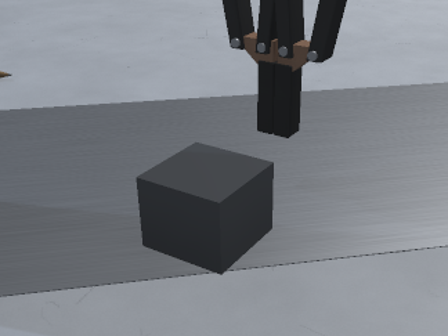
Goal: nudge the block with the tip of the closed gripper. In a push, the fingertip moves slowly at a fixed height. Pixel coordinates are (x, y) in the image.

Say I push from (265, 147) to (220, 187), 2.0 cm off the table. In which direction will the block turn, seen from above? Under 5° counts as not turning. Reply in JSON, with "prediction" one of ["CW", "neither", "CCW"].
{"prediction": "neither"}
